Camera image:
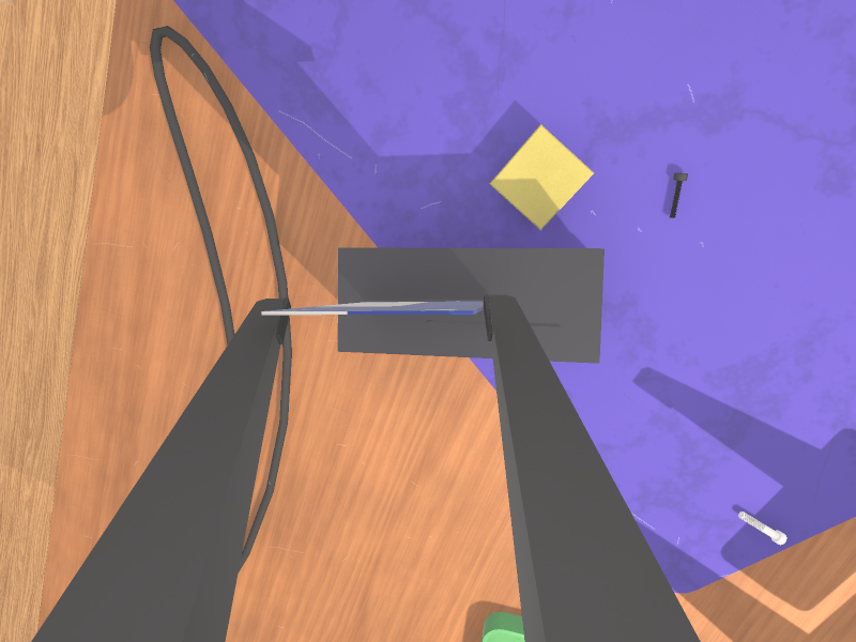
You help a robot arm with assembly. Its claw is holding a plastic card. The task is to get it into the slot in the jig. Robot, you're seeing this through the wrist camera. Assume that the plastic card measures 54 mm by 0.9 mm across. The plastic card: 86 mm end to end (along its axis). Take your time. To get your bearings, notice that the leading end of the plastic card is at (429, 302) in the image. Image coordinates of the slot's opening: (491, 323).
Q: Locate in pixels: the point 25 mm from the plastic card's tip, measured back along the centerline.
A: (416, 304)

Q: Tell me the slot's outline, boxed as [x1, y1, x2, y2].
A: [429, 319, 557, 326]

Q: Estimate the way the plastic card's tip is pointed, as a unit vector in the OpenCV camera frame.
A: [0.19, -0.07, 0.98]

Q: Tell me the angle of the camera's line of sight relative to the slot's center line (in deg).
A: 5

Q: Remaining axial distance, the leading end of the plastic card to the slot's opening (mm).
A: Hard to tell when looking along the axis: roughly 0 to 6 mm. A side view would settle it.

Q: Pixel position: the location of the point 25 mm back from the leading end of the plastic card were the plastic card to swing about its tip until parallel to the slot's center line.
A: (416, 304)

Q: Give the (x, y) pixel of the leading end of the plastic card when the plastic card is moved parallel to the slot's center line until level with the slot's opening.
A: (429, 302)

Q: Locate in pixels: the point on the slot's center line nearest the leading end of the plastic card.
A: (491, 323)

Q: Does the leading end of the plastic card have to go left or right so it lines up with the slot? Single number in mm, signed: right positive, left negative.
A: 25.7

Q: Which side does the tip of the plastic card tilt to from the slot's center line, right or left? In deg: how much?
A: 0 degrees

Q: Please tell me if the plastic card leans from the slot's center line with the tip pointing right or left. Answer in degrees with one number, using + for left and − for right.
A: 0

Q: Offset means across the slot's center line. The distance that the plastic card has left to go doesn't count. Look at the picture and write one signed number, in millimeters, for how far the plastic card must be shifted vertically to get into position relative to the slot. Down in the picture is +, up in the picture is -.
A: +8.3 mm

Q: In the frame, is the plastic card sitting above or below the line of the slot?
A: Above

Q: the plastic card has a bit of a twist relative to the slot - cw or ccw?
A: ccw

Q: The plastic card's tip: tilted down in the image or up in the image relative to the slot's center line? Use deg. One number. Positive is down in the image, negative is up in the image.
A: 0

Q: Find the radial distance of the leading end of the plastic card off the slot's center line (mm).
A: 27.0
